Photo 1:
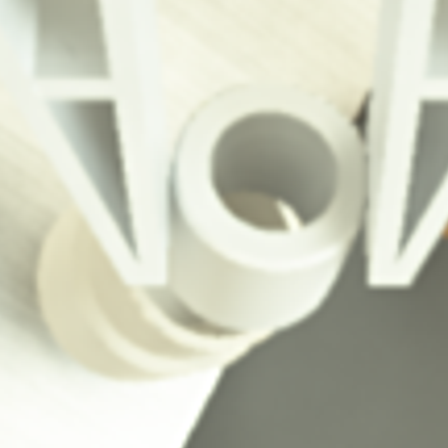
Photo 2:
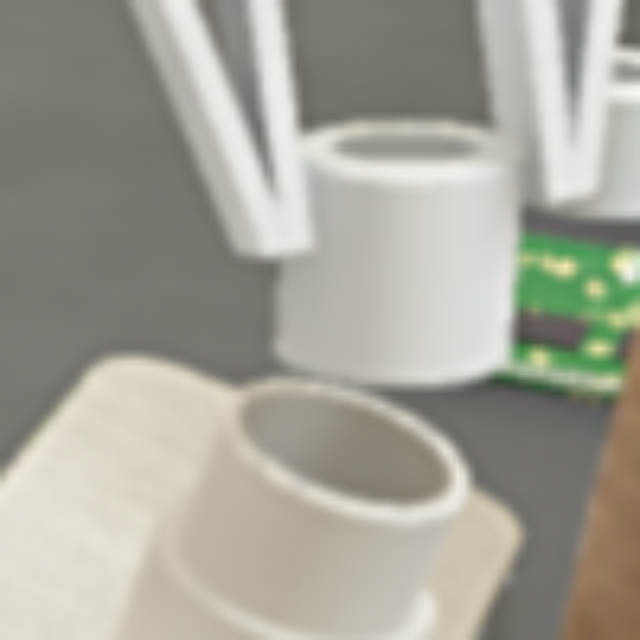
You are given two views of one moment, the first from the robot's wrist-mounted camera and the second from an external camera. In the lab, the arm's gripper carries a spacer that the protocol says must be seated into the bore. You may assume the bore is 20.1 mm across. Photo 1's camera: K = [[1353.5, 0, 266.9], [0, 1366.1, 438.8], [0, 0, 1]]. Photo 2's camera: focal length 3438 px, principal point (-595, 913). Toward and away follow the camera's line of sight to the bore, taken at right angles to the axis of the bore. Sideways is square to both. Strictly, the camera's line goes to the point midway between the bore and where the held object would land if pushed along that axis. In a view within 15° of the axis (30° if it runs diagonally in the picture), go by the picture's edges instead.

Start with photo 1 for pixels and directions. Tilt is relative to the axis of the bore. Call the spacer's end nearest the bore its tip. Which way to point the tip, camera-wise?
Toward the camera.
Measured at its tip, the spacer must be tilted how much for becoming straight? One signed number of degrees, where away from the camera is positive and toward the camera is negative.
-7°
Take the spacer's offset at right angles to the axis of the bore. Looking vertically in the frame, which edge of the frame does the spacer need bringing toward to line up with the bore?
The top edge
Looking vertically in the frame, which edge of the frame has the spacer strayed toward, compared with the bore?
The bottom edge
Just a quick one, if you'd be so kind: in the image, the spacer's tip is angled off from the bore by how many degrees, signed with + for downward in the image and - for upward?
+18°
